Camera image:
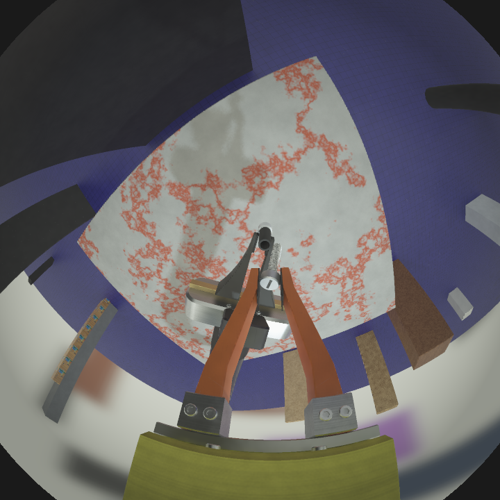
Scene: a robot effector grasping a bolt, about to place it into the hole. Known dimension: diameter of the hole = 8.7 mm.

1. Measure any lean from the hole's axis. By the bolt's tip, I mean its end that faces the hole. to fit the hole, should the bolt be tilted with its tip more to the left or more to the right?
left
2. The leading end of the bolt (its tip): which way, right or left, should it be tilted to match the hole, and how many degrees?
Left, 10°
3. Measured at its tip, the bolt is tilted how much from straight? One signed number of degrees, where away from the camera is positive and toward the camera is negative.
-9°
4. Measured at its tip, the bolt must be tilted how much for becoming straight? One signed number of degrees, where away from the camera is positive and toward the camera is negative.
+9°
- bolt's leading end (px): x=277, y=246
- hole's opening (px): x=264, y=245
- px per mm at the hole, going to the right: 1.1
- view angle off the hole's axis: 29 degrees
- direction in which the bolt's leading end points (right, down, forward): [0.24, -0.64, 0.73]
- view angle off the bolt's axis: 40 degrees
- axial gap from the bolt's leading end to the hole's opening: 1.4 mm
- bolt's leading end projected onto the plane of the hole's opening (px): x=277, y=245
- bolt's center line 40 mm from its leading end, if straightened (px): x=280, y=273
